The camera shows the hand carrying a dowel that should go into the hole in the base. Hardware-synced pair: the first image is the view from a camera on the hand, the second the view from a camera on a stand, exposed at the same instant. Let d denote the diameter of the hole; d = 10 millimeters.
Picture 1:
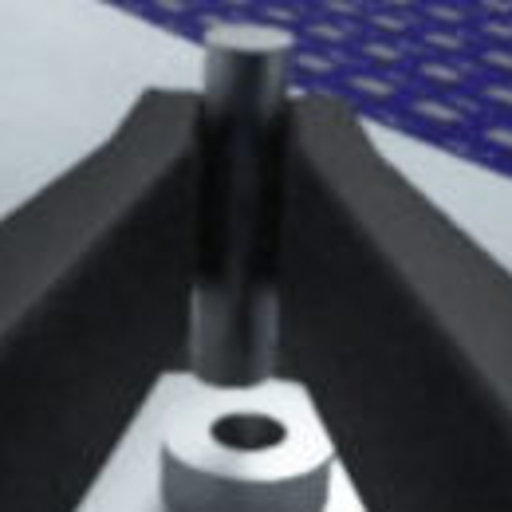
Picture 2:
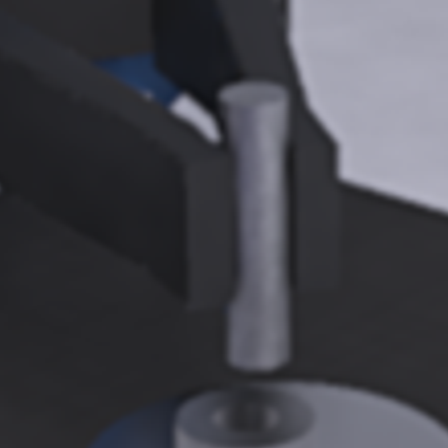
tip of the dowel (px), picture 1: [231, 370]
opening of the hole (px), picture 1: [248, 431]
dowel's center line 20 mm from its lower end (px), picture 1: [239, 221]
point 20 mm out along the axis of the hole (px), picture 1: [257, 291]
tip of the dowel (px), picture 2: [257, 355]
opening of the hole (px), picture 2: [246, 417]
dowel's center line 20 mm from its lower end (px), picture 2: [256, 234]
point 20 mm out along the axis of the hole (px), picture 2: [244, 299]
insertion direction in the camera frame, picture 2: [0.04, 0.91, 0.42]
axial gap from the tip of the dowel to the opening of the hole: 9.6 mm
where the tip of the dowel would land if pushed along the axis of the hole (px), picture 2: [258, 411]
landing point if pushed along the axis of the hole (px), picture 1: [228, 435]

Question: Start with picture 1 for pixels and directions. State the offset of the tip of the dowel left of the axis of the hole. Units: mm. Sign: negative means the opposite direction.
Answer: 2.5

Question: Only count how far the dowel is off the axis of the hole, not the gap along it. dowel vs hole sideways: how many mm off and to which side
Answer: 2.5 mm, left

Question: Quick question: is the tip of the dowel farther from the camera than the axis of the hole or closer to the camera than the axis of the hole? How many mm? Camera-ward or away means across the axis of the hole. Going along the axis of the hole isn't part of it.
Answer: 1.3 mm closer

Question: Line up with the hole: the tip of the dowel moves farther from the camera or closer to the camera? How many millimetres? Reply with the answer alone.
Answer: 1.3 mm farther

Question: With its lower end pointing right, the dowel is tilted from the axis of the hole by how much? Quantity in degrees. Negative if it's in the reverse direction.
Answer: 0

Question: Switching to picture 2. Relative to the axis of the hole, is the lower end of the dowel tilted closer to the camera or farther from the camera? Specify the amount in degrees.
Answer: 0 degrees

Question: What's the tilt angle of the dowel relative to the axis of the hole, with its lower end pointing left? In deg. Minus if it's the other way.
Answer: 0
